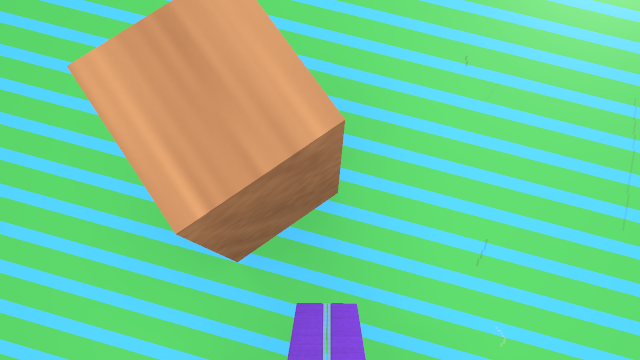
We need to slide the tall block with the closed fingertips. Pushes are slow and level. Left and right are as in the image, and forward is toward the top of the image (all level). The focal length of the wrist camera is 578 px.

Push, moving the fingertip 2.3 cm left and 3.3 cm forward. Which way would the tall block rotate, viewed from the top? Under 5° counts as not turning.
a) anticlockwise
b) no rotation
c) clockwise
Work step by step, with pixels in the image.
The push goes from (326, 319) to (237, 187).
In the image, it goes mostly up.
The center of mass is at (234, 144). Projected to the push's height, it's at (245, 163).
The push's line passes left of the center of mass.
Pushing up, left of the center of mass, turns it clockwise.
Answer: c
